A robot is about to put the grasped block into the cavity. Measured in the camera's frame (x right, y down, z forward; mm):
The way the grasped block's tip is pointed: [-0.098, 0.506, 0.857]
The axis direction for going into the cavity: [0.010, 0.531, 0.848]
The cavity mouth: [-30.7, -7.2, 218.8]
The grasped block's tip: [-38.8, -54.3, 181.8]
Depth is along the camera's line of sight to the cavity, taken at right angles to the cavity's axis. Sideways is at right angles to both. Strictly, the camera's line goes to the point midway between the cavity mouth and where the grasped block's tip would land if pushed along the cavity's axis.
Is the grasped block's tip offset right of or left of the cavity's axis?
left
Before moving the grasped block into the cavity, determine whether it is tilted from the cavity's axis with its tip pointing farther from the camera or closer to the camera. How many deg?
3 degrees farther
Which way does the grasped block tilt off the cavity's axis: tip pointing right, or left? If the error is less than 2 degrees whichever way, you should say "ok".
left
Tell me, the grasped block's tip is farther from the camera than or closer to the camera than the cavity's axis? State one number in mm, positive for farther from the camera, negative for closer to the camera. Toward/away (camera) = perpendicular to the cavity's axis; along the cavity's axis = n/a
21.5
